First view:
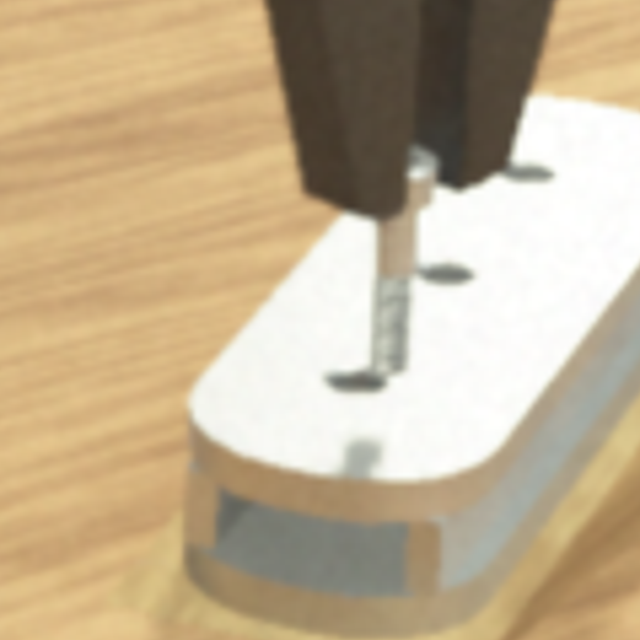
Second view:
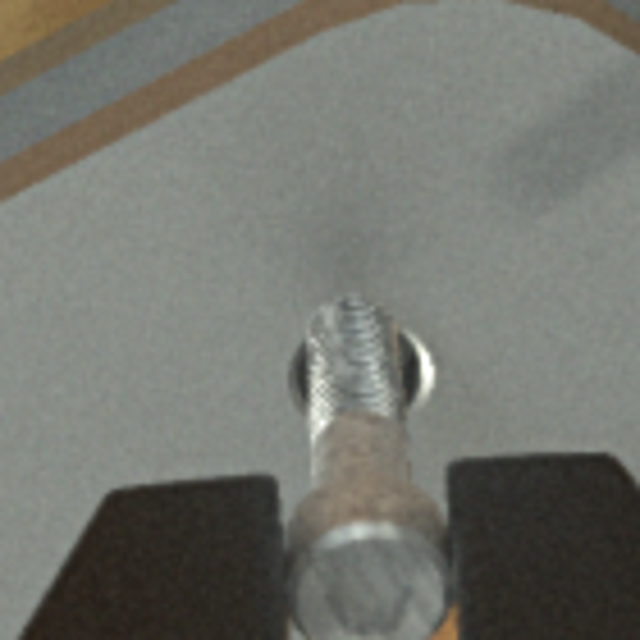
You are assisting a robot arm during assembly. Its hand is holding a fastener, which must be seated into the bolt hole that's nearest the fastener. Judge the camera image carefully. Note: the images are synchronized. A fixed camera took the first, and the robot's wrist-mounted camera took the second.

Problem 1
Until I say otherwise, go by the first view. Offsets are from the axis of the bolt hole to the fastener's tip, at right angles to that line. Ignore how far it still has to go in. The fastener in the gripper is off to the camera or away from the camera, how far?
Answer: To the camera, 2.4 mm.
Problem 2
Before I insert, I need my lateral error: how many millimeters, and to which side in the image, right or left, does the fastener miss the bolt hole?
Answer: 2.9 mm, right
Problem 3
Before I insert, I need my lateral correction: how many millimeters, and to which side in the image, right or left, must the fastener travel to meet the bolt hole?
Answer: 2.9 mm, left
